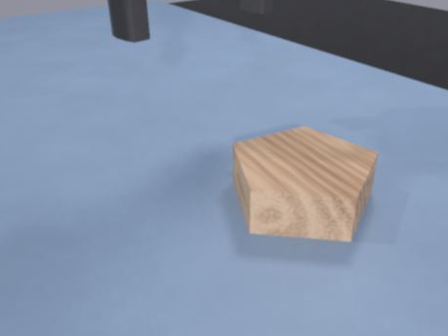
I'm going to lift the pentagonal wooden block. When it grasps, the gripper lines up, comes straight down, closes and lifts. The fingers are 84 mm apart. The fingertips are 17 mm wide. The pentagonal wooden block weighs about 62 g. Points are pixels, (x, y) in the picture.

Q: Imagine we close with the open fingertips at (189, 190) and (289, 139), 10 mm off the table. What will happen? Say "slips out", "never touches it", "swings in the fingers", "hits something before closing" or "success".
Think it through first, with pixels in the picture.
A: Way in: clear.
The fingers overlap it by 16 mm from their tips.
They meet a corner or a slope.
That's too steep for friction to hold.
Answer: slips out
